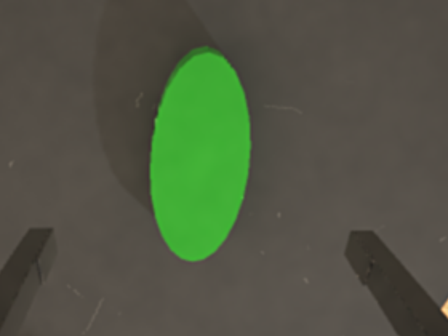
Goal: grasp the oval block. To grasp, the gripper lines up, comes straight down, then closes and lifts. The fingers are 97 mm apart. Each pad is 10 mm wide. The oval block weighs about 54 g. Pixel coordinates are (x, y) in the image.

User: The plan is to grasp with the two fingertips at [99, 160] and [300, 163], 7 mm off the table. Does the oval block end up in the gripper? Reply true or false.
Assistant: true
